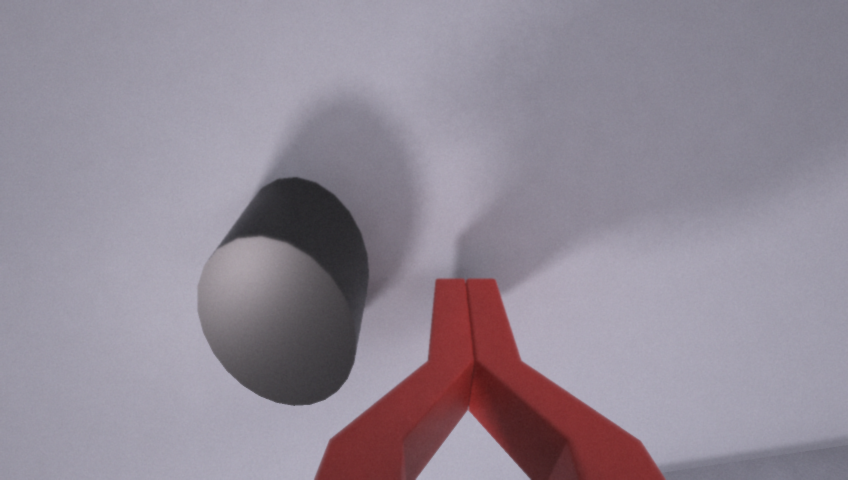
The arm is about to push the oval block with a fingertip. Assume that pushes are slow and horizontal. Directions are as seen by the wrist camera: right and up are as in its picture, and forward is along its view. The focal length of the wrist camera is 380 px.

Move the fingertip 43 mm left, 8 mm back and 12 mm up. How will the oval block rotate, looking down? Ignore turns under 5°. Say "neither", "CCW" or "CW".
CCW

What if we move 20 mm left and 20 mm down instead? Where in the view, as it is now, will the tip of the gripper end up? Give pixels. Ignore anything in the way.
[390, 382]
